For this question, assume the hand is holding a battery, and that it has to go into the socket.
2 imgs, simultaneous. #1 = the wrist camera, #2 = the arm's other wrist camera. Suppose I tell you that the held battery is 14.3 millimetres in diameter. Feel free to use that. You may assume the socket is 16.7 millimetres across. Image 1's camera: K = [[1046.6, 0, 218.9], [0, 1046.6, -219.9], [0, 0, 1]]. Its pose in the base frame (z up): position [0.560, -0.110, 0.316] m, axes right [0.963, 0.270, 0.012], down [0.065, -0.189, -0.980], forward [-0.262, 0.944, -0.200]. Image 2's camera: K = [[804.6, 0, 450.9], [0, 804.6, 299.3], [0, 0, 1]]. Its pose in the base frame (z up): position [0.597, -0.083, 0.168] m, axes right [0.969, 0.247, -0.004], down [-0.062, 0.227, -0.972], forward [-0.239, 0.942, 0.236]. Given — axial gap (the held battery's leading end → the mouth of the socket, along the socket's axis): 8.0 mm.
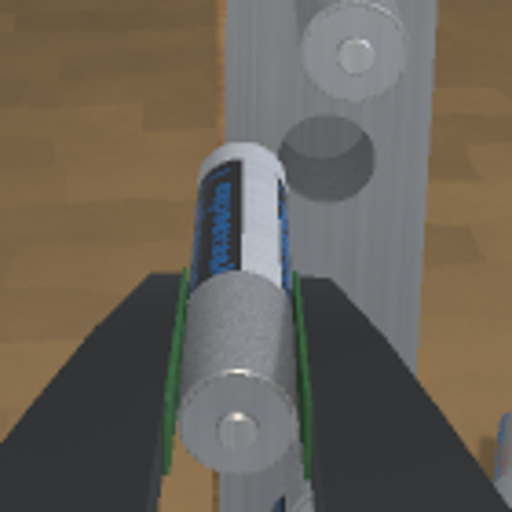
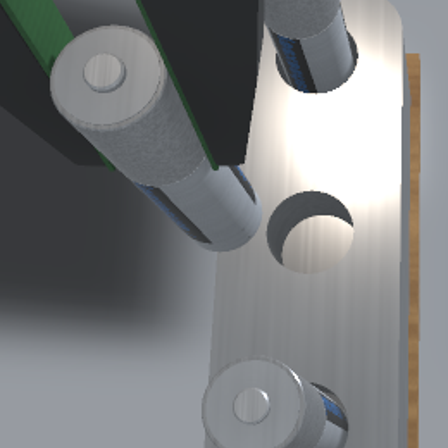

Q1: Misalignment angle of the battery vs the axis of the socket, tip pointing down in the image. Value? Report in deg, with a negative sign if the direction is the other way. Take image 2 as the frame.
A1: 0
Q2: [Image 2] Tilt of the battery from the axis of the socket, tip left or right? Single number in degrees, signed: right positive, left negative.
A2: 0
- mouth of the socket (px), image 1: [326, 159]
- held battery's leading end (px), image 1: [242, 180]
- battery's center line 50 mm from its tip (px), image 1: [237, 426]
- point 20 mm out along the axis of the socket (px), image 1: [335, 232]
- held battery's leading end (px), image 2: [223, 215]
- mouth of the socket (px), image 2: [310, 231]
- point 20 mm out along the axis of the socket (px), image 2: [288, 193]
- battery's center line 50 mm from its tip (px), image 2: [107, 75]
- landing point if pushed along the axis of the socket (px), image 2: [235, 229]
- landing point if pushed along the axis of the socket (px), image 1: [242, 153]
